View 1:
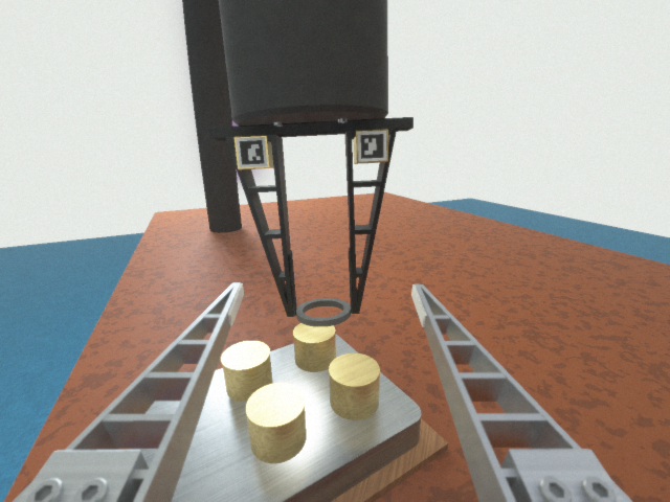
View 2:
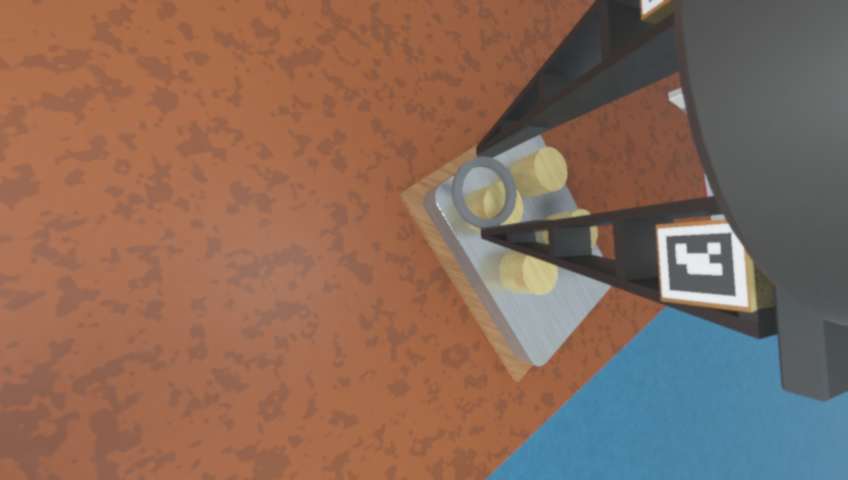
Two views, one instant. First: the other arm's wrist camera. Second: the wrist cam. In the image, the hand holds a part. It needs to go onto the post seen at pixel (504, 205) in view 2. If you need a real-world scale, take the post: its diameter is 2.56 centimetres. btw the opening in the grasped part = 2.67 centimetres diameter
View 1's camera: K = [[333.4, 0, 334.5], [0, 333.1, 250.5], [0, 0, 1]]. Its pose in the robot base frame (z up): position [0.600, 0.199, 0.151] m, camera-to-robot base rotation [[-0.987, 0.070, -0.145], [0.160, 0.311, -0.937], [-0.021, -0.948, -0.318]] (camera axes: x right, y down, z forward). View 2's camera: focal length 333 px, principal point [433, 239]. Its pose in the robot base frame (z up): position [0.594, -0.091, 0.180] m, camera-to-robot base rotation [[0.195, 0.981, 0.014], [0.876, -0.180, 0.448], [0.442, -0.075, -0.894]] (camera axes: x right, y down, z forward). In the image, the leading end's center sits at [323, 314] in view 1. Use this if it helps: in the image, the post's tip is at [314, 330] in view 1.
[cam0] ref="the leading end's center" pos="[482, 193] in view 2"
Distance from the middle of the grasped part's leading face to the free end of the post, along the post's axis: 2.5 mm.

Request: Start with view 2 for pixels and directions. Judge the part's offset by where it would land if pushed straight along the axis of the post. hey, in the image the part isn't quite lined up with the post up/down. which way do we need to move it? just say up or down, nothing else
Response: down
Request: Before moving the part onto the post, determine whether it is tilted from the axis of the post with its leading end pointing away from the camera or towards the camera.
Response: away
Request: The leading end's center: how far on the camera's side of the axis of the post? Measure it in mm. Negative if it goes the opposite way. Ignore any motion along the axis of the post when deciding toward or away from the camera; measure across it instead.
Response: 13.0
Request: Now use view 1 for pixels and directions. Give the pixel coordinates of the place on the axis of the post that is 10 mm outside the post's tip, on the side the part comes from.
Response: [313, 316]
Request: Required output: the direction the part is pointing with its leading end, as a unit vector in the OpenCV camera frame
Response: [0.05, 0.97, 0.25]
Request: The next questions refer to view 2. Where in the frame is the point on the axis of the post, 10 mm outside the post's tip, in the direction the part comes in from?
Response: [516, 202]
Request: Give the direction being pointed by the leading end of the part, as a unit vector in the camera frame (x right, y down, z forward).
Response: [-0.37, 0.05, 0.93]
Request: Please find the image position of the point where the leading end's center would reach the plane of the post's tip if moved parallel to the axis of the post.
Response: [479, 194]
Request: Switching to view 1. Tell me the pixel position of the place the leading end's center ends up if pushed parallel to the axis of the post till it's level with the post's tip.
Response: [323, 317]
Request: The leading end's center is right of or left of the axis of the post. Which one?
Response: right
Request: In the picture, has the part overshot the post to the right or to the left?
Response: It has overshot to the right.
